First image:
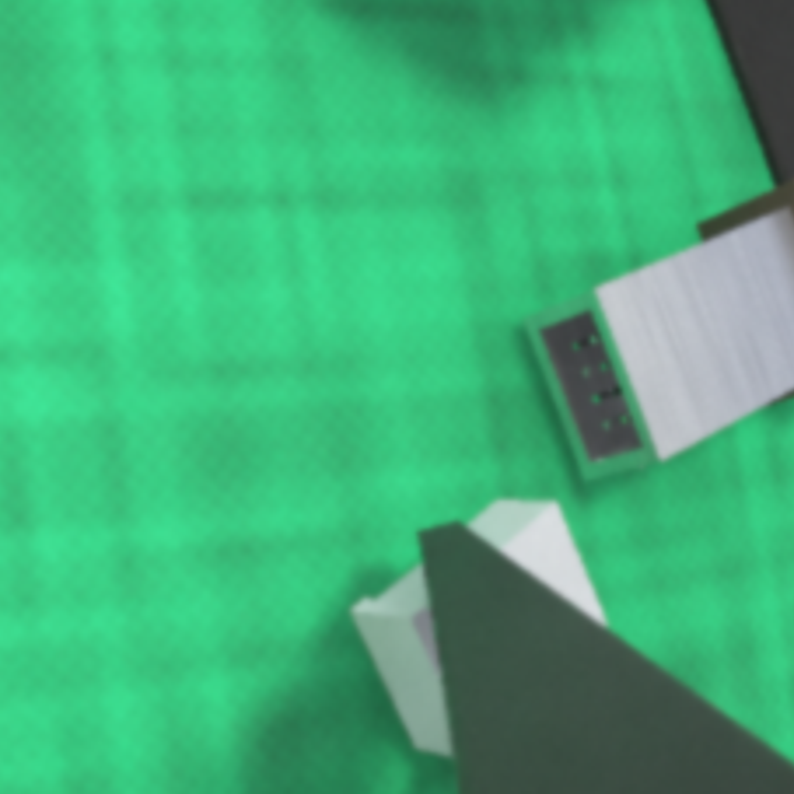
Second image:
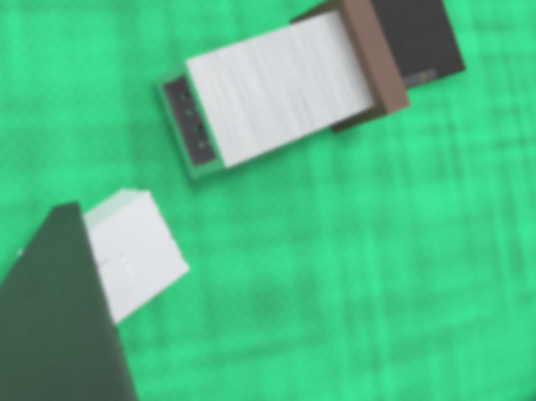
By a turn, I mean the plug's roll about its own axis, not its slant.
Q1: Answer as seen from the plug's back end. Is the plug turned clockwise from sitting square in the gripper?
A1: no
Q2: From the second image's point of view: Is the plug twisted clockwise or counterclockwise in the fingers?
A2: counterclockwise
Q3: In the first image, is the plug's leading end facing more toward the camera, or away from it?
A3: away
